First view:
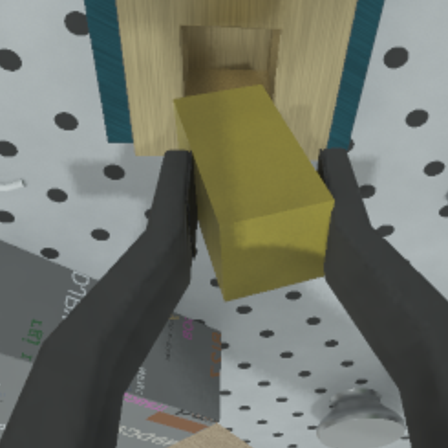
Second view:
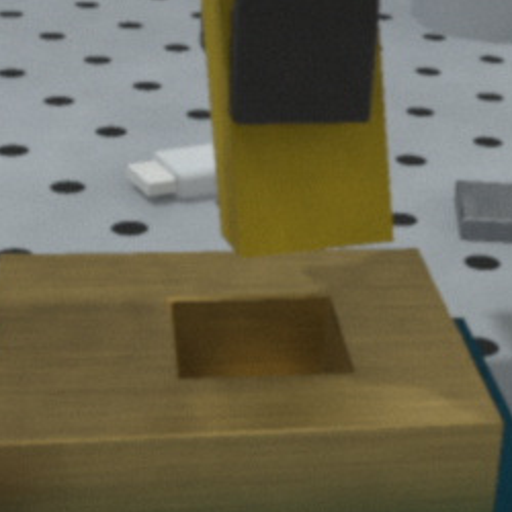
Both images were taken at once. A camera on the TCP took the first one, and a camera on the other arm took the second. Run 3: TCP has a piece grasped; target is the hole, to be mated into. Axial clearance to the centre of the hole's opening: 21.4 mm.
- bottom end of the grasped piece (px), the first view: (220, 129)
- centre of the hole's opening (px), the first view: (229, 71)
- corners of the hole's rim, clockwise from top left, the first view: (181, 26), (280, 30), (272, 110), (184, 107)
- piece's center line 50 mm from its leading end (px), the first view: (270, 238)
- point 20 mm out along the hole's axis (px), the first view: (229, 107)
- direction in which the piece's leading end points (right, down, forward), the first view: [-0.30, -0.62, 0.73]
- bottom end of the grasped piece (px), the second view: (304, 238)
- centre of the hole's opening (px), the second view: (257, 333)
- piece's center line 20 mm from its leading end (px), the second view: (296, 133)
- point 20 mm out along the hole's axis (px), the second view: (261, 240)
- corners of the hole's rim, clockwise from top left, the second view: (170, 298), (326, 294), (351, 371), (178, 377)
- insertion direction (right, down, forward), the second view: [-0.08, 0.92, 0.39]
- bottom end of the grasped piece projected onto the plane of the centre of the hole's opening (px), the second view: (299, 338)
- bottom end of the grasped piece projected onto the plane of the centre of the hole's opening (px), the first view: (221, 90)
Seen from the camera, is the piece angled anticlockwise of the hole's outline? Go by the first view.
Yes
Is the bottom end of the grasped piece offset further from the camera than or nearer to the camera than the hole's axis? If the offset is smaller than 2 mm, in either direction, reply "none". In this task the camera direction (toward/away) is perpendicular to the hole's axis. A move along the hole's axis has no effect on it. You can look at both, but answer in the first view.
further
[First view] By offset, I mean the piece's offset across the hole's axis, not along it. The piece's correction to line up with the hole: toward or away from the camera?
Toward
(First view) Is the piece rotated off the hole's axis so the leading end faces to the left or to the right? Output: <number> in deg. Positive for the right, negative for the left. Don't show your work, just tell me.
-15.7
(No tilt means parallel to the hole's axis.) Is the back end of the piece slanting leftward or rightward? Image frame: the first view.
It slants rightward.
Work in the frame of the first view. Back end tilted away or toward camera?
toward
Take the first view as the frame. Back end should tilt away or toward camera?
away
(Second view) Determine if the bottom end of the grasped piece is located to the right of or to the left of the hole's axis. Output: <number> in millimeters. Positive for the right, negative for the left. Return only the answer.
8.1
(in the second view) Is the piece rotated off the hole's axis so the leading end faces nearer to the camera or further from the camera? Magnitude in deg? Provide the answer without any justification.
nearer, 14.9 degrees
